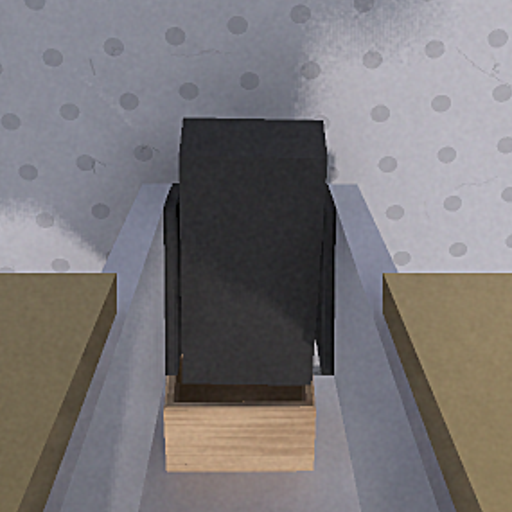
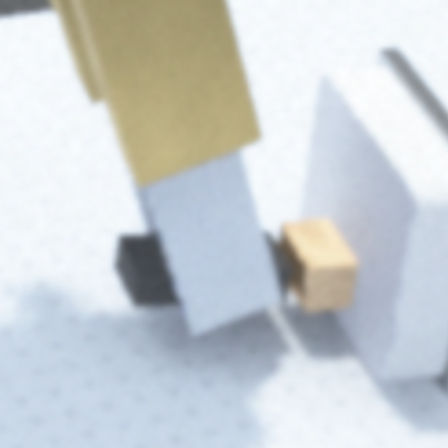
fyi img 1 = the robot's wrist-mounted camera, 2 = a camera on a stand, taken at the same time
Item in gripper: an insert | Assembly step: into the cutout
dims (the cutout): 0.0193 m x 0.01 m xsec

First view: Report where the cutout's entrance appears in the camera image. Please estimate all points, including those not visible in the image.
[239, 377]

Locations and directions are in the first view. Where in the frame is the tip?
[247, 361]

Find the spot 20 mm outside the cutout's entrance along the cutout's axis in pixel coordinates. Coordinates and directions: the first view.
[239, 269]

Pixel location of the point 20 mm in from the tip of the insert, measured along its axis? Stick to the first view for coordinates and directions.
[250, 254]

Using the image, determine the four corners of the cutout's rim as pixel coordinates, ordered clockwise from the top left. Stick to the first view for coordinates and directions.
[177, 354], [302, 354], [306, 401], [173, 402]

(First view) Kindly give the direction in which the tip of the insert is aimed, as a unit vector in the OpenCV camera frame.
[-0.02, 0.87, 0.50]

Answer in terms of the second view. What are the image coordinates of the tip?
[278, 265]

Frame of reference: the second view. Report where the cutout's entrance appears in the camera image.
[291, 266]

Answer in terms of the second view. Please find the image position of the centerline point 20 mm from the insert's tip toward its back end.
[200, 268]

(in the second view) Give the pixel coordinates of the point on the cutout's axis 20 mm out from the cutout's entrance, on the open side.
[214, 272]

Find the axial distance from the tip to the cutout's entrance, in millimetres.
3

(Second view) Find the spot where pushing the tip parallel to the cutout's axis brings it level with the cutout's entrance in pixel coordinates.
[289, 264]

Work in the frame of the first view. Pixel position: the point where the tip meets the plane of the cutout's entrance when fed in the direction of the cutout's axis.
[247, 376]

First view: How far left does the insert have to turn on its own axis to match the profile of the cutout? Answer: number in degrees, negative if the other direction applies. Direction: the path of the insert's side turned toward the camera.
0

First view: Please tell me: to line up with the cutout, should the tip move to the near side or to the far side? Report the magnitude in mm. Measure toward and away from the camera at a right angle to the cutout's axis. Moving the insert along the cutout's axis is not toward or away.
0 mm

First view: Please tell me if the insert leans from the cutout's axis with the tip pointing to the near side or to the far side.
Far side

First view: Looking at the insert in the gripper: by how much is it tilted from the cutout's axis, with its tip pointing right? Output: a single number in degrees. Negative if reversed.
-1

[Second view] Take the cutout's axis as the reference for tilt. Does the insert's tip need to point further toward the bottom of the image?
No

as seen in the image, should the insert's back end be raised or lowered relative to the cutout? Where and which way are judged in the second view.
it should be lowered.
